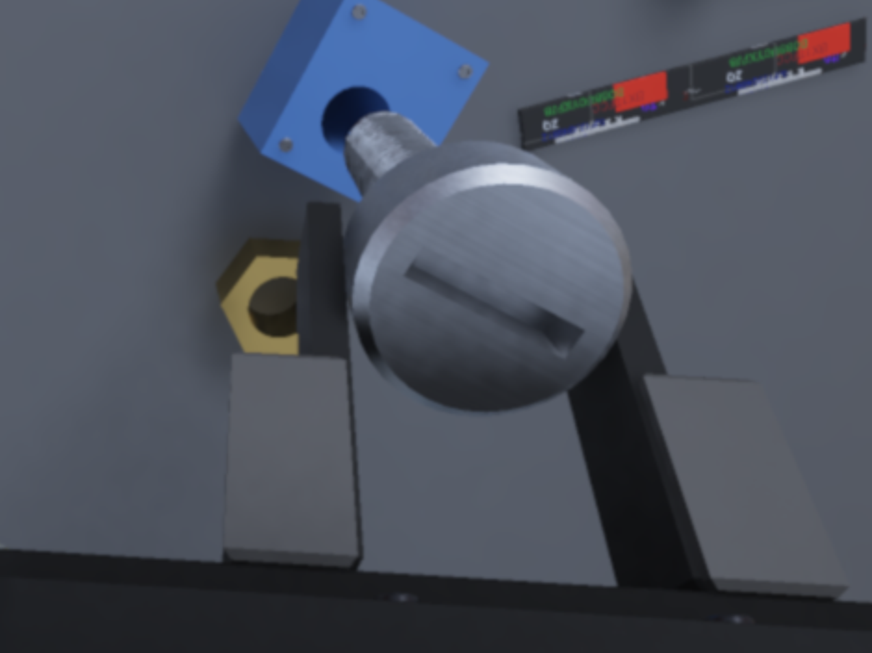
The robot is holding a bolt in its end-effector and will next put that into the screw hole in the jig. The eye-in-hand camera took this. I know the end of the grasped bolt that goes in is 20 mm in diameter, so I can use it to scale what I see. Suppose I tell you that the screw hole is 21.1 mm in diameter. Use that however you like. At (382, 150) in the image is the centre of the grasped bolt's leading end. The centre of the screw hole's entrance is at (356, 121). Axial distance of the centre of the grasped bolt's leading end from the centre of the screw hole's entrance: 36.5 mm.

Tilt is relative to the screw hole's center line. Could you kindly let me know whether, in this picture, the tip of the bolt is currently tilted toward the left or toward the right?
The tip is tilted toward the right.

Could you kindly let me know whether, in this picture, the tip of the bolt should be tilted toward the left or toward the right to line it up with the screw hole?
The tip should be tilted toward the left.

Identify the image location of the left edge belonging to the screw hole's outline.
(321, 122)

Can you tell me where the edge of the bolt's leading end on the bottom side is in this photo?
(380, 185)

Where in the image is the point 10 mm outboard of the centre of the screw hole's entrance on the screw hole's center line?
(366, 128)

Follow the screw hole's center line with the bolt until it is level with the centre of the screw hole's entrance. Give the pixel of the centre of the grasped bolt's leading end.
(344, 122)

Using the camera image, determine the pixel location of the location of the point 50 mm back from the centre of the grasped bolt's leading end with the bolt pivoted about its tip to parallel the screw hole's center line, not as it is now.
(464, 210)
